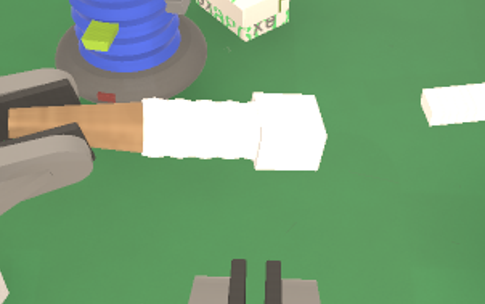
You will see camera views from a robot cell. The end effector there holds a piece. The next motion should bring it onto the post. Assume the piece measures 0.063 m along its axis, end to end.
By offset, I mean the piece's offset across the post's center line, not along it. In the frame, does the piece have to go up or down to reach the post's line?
It has to go up in the frame.
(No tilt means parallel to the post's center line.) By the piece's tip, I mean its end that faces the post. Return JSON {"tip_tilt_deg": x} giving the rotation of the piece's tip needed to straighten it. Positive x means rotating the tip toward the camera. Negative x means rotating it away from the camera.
{"tip_tilt_deg": 6}
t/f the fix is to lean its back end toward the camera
false
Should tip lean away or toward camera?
toward
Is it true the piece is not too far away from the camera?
Yes
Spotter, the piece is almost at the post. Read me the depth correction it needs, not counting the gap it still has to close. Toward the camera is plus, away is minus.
-5.5 mm
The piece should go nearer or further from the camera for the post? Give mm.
Further, 5.5 mm.
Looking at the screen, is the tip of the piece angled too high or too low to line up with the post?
Too low
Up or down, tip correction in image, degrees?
Up 7°
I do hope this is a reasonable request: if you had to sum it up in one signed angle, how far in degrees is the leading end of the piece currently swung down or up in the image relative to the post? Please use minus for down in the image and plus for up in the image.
-7°
